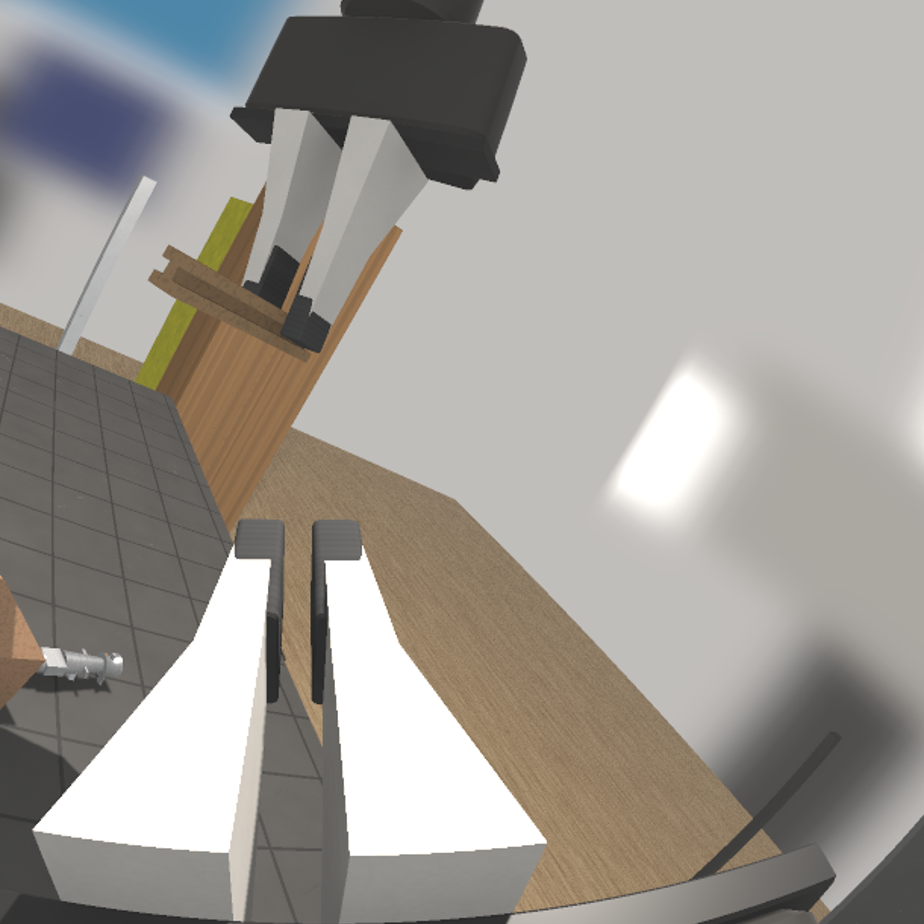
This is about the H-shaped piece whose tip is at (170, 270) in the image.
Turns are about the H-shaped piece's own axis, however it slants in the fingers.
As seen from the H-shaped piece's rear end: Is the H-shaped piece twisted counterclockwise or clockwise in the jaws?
counterclockwise
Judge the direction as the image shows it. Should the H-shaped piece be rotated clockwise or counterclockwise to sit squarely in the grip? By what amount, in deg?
counterclockwise, 12°
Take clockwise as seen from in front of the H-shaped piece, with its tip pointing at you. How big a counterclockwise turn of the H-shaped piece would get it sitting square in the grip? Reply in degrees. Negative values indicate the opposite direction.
12
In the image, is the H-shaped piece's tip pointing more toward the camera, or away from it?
toward
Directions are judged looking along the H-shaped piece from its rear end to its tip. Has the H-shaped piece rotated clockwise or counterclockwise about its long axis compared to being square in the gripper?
counterclockwise
